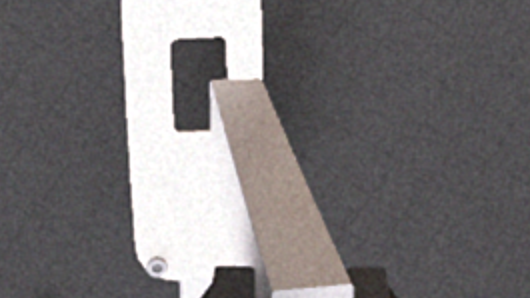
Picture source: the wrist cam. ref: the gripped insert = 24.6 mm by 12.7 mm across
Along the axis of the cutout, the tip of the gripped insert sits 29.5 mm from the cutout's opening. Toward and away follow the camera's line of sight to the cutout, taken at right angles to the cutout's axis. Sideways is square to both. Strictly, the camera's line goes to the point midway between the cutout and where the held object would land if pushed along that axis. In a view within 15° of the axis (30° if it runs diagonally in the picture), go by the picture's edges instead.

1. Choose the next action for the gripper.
Tilt the gripped insert's back end 4.8° right and 3.0° to the near side, pivoting on its leading end. Shift the gripped insert 3.6 mm left and 3.8 mm to the near side. Then slide it straight in.
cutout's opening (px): (200, 85)
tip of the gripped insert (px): (236, 124)
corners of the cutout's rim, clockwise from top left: (169, 38), (227, 35), (230, 129), (173, 134)
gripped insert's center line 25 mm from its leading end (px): (249, 166)
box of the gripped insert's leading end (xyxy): [210, 78, 261, 168]
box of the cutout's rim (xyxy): [169, 35, 230, 134]
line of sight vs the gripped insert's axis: 24.6°
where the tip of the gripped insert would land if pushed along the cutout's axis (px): (217, 90)
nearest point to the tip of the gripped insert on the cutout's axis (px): (216, 118)
